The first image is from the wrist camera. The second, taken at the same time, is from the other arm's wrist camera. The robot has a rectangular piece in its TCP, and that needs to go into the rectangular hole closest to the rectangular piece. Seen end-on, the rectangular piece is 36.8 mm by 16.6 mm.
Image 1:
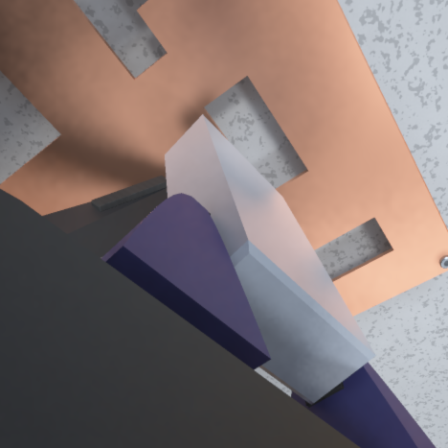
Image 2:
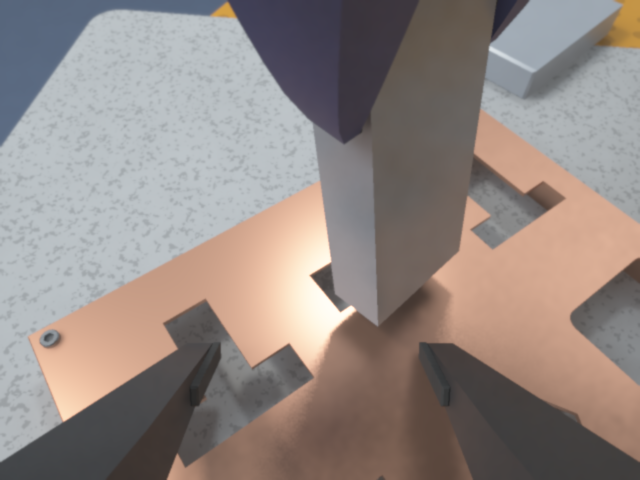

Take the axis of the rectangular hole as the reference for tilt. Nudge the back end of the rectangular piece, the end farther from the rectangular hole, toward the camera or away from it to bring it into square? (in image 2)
Toward the camera
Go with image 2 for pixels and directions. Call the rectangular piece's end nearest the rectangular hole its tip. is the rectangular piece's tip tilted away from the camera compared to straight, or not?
no
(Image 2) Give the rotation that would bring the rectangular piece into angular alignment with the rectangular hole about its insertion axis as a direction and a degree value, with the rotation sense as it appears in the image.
clockwise 8.1 deg
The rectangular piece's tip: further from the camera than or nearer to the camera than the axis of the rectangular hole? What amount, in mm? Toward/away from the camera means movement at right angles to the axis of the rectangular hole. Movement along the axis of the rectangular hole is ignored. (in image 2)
8.4 mm nearer
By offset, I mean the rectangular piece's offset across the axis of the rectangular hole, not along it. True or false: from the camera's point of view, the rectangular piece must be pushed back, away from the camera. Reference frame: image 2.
True
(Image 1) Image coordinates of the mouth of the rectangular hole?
x=258, y=140
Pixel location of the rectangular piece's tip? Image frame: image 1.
x=225, y=175
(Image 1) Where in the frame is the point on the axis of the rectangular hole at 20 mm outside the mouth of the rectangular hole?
x=260, y=167
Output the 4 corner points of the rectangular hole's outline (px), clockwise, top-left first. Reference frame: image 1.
x=202, y=108, x=247, y=75, x=308, y=170, x=267, y=196
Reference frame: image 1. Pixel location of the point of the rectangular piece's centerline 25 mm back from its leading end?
x=237, y=206
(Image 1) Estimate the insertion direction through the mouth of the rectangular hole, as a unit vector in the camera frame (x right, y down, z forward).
[-0.03, -0.65, 0.76]
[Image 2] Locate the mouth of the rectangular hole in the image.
x=369, y=264
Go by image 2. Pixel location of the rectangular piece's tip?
x=398, y=274
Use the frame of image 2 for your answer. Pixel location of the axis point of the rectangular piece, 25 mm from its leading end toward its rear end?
x=399, y=213
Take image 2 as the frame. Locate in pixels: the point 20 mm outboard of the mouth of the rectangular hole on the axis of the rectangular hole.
x=375, y=228
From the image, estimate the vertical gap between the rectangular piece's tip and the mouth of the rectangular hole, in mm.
11.0
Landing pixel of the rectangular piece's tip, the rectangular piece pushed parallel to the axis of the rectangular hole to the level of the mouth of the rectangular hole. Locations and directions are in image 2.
x=393, y=292
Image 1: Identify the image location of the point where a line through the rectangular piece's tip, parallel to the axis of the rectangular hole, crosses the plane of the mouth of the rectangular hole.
x=226, y=160
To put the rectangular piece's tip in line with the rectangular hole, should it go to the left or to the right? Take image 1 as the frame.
Right
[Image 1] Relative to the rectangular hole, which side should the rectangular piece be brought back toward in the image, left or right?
Right
